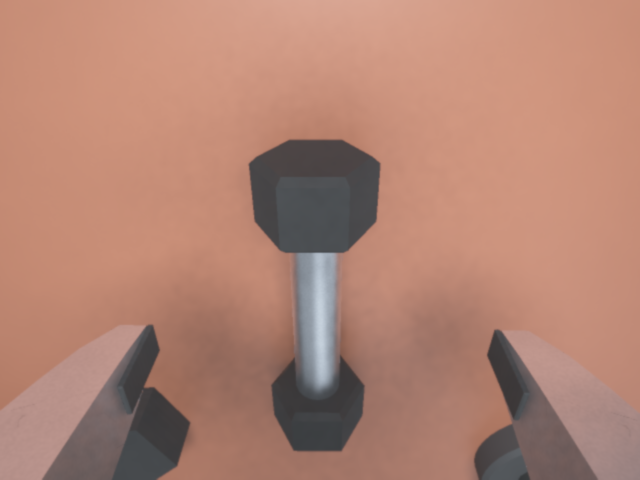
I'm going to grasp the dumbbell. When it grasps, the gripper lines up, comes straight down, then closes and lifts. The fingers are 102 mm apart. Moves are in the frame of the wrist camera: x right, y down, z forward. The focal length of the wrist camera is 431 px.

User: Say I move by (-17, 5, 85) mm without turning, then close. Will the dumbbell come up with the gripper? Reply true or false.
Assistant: true
